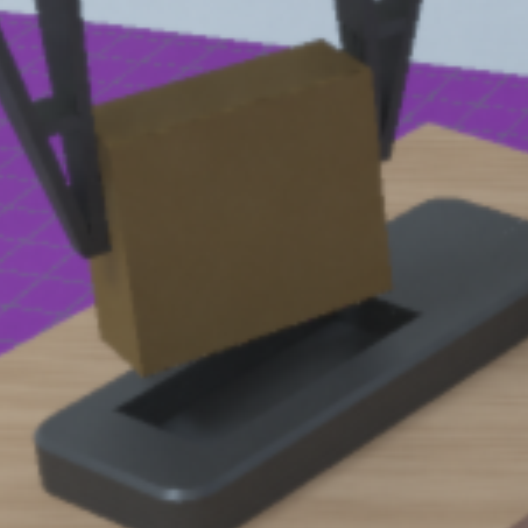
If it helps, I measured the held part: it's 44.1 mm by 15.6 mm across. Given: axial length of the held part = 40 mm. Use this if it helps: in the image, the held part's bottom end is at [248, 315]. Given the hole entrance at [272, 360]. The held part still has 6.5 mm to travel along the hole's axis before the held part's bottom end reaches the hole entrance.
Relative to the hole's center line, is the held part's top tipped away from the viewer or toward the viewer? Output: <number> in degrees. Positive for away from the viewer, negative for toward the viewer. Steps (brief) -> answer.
If it were straight, the held part would be seen about 62° from end-on
It's seen about 62° from end-on
Its top leans 62 - 62 = 0°
So: 0

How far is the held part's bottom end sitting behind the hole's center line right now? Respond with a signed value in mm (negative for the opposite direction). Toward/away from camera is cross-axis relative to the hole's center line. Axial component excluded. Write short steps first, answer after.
Lower end at [248, 315], hole at [272, 360]
Gap along the axis ≈ 6.5 mm
Pushed straight in, it lands at [253, 350]
Its miss has a component of 12.3 px away from the viewer
Scale that way ≈ 3.05 px/mm
Offset = 12.3 / 3.05 = 4.0 mm
So: 4.0

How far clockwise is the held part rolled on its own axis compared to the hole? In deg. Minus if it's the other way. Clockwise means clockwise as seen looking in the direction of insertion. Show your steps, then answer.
Across its lower end, its midline runs from [121, 359] to [369, 273]
Matched to the hole, that would run from [146, 374] to [343, 260]
So it's rolled about 18° clockwise
So: 18

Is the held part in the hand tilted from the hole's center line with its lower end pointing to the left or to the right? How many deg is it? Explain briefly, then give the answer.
Lower end at [248, 315]
30 mm back along its center line: [227, 146]
If it were straight, that would be at [227, 146]
The difference has a component of 0.0 px to the left
At about 6.55 px/mm, that's 0.0 / 6.55 = 0.0 mm
Its top leans asin(0.0 / 30) = 0° that way
So: 0 degrees

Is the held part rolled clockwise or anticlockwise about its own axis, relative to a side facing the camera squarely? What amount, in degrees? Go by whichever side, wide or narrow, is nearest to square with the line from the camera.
Anticlockwise, 24 degrees

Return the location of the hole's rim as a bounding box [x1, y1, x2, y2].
[112, 281, 423, 448]

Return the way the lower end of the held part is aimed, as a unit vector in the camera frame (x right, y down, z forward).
[0.03, 0.90, 0.43]

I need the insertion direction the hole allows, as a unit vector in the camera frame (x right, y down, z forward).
[0.03, 0.90, 0.43]

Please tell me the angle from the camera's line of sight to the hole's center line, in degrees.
61 degrees

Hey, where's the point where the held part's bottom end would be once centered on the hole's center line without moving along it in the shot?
[268, 325]
